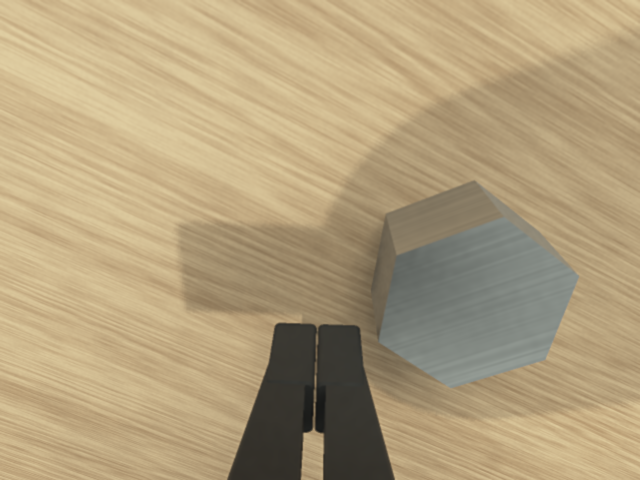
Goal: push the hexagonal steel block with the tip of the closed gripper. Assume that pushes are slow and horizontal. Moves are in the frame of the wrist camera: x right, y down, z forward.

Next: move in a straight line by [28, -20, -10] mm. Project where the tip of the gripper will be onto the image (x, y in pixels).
[451, 260]

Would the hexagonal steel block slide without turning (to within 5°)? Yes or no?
No

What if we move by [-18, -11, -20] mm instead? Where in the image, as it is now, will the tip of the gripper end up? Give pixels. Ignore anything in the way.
[218, 311]
